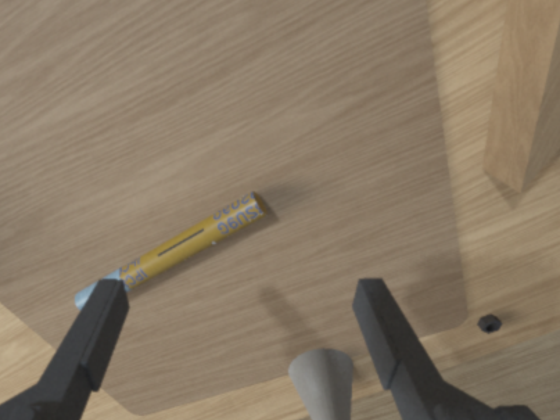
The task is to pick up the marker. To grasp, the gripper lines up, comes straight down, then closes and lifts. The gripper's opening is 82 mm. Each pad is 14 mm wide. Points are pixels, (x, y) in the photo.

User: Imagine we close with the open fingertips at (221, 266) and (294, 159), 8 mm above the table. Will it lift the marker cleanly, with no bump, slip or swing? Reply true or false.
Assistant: false
